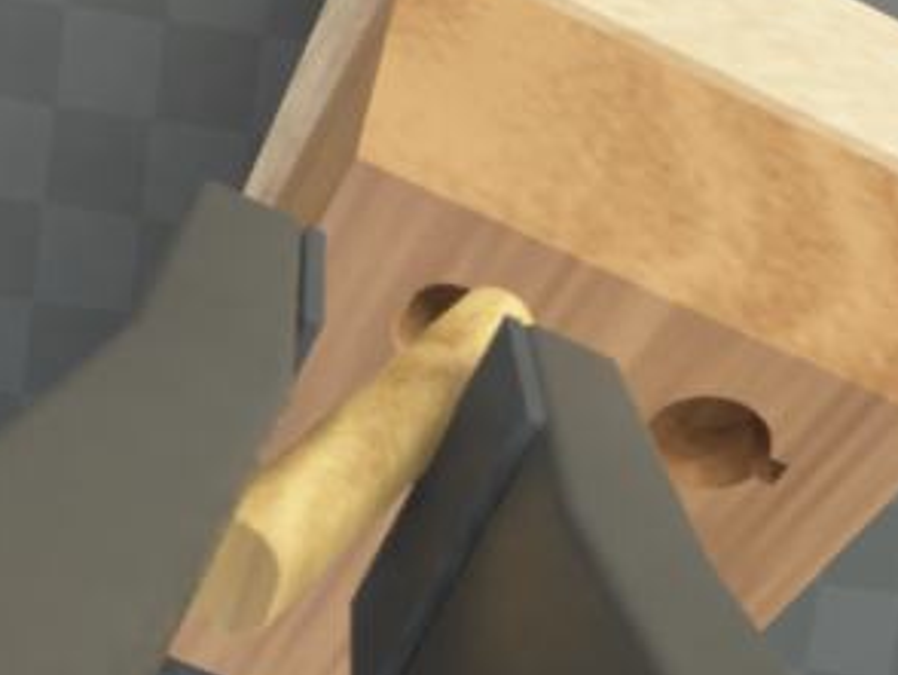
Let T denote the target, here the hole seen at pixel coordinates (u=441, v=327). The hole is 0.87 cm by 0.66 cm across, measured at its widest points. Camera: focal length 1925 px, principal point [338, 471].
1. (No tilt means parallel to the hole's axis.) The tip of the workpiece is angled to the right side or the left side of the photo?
It is angled to the right side.
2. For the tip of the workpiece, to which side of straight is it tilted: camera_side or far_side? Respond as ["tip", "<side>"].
["tip", "far_side"]
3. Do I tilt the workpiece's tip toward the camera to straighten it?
Yes.
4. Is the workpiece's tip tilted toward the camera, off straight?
No.
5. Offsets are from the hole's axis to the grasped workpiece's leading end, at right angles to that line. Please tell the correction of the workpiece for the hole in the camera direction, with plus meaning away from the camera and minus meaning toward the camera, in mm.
+10.5 mm
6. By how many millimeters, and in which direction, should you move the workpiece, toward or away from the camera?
10.5 mm away from the camera
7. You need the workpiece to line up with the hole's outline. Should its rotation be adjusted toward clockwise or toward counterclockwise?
It should be adjusted toward clockwise.
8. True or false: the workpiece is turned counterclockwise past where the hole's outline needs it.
True
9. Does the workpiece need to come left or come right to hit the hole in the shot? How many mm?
Left, 3.9 mm
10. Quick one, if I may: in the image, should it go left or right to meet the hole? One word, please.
left
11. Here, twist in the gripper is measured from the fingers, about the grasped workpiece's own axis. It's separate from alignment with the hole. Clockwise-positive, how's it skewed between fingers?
-10°
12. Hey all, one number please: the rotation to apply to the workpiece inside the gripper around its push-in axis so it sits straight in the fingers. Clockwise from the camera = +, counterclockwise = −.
10°
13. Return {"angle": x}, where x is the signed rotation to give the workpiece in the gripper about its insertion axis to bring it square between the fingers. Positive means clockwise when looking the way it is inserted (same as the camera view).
{"angle": 10}
